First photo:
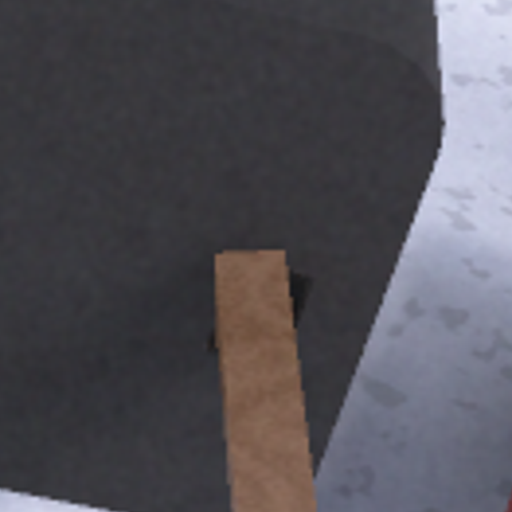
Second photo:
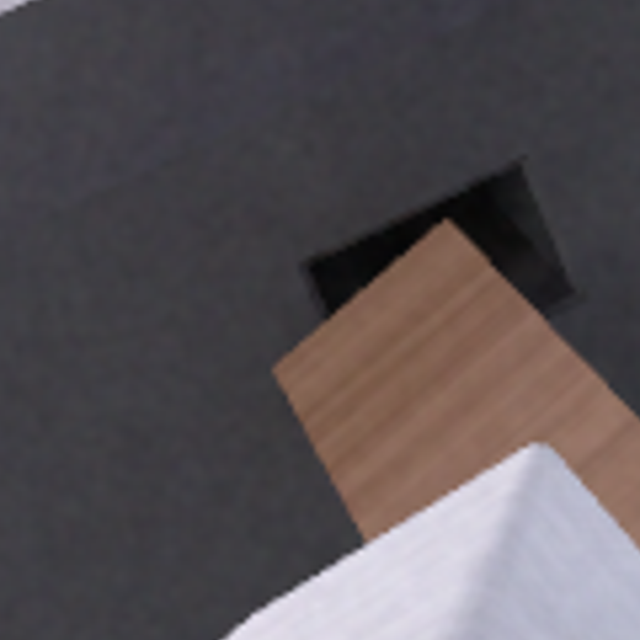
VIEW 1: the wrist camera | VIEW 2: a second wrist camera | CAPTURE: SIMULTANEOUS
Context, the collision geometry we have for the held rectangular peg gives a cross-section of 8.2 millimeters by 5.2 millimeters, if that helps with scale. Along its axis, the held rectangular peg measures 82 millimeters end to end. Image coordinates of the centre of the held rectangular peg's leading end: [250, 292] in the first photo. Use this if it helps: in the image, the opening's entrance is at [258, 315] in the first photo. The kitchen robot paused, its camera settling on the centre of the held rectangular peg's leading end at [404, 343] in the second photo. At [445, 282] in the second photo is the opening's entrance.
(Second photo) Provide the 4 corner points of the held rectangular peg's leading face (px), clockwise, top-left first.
[271, 367], [445, 217], [534, 321], [362, 470]
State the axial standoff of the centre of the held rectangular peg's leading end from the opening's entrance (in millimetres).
0.5
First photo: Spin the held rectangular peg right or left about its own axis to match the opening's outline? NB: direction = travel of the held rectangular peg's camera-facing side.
right
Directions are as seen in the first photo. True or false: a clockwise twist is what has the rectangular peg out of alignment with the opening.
False
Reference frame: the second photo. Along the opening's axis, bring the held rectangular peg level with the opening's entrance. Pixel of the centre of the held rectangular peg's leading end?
[401, 340]
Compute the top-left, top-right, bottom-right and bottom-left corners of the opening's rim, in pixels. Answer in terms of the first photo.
[237, 264], [309, 280], [279, 364], [209, 349]
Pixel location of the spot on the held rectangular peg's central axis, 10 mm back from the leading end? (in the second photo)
[453, 410]
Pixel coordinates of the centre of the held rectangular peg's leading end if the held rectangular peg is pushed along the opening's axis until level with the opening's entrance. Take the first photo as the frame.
[250, 288]
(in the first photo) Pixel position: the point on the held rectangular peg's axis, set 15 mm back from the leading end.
[264, 429]
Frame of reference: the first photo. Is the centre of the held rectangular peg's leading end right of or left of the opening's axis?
left
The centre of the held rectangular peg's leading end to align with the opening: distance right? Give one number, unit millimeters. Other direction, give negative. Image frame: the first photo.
0.7
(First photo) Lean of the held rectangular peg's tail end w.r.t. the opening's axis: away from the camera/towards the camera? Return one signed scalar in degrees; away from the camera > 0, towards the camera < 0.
1
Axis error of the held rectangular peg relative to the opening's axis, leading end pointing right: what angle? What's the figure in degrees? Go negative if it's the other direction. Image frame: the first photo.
-5
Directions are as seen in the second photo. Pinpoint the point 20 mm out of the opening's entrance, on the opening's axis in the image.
[583, 467]
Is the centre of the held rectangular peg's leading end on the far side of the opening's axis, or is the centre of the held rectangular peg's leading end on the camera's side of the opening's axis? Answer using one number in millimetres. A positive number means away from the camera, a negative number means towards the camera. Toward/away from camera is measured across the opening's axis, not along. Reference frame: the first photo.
-2.5
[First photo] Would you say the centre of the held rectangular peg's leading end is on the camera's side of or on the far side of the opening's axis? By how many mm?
2.5 mm to the camera's side
